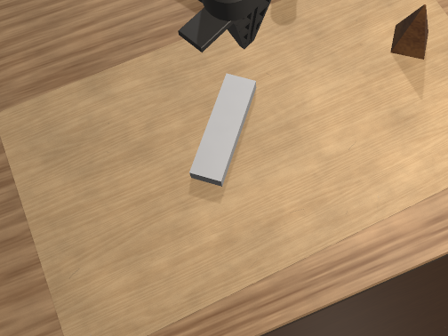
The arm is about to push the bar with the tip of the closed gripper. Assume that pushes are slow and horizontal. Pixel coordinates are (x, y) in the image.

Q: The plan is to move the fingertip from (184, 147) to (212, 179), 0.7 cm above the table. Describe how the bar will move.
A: It slides, and turns counterclockwise by about 20° (seen from above).
